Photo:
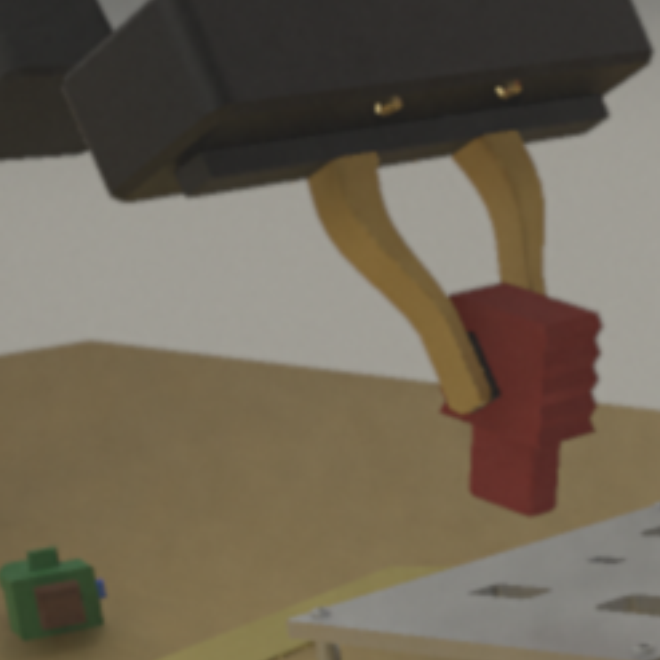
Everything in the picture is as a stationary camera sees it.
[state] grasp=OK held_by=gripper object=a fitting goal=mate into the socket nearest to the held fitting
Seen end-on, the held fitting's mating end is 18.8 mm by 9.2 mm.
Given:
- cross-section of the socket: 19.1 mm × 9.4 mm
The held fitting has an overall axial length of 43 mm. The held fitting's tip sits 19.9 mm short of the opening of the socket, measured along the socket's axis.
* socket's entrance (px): (510, 591)
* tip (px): (512, 501)
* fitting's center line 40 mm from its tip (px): (523, 317)
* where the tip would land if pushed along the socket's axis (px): (525, 593)
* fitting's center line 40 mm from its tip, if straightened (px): (485, 311)

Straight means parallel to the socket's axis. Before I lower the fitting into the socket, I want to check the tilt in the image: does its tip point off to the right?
No

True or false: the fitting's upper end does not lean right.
false

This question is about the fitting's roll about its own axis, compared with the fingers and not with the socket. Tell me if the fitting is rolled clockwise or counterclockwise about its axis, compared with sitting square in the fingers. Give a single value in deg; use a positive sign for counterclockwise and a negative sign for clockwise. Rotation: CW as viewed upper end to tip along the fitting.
+2

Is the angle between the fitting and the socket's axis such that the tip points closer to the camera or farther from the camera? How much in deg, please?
farther, 11°

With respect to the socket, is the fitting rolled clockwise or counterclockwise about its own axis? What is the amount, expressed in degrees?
counterclockwise, 4°

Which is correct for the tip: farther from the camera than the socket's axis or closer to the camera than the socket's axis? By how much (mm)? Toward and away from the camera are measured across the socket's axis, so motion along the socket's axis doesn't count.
Unclear from this view: probably between 10 mm closer and 2 mm farther. I'd look again from closer, or from another side.
